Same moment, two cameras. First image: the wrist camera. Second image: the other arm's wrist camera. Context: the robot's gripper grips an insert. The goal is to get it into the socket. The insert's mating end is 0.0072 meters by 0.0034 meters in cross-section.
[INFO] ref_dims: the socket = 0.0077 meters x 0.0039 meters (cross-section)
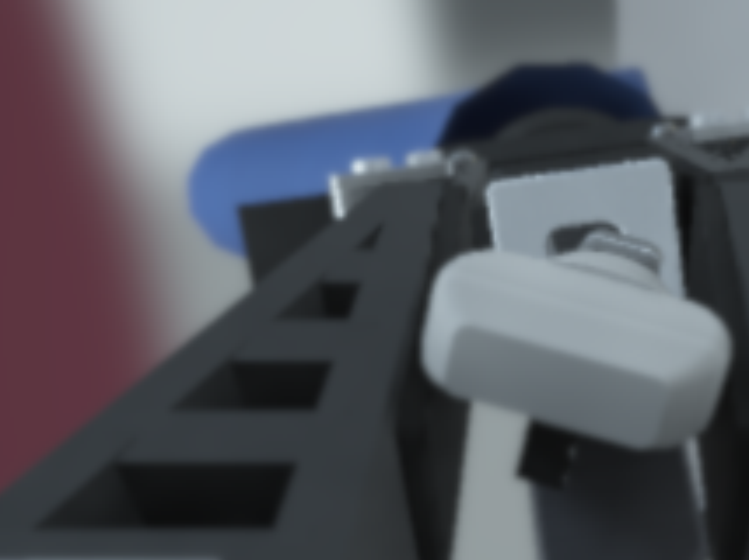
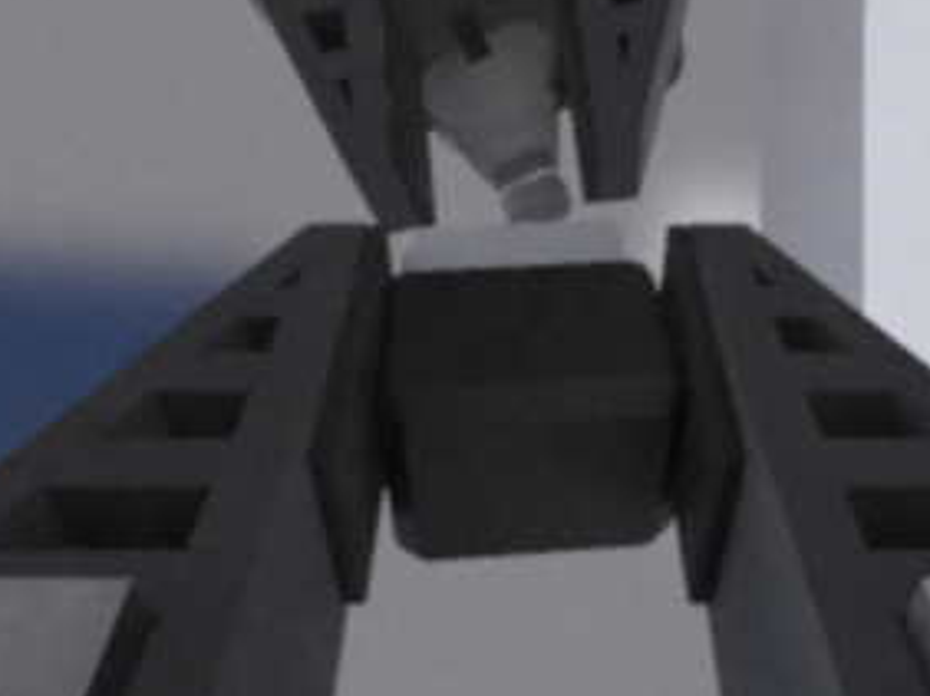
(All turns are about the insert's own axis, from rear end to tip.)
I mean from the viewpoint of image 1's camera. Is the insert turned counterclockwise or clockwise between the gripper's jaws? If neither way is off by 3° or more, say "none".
clockwise
